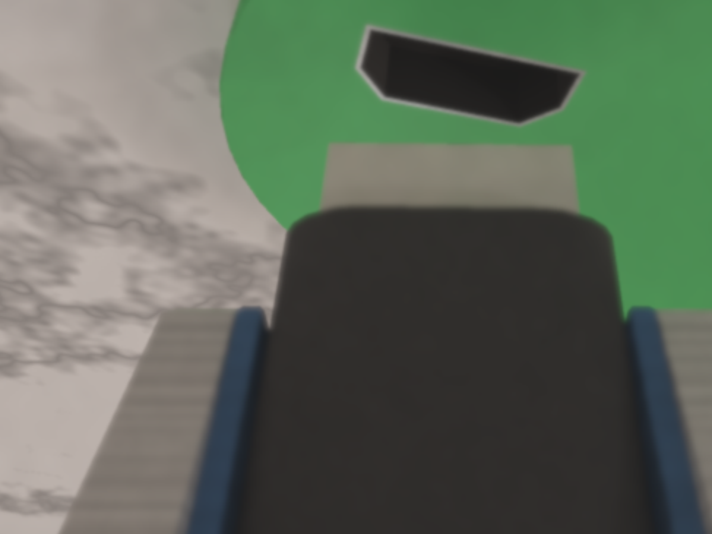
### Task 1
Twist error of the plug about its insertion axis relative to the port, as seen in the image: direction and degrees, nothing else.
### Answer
counterclockwise 15.0°
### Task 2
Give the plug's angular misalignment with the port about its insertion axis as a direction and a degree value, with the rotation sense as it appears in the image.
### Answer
anticlockwise 15.0 deg
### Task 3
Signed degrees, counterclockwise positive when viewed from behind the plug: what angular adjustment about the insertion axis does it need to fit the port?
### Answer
-15.0
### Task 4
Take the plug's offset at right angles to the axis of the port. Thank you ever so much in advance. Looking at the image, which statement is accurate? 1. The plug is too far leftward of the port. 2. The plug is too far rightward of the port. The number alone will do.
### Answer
1
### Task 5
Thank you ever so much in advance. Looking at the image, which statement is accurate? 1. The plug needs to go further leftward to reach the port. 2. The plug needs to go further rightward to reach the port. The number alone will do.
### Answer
2
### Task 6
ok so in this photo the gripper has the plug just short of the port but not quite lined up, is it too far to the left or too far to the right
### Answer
too far to the left
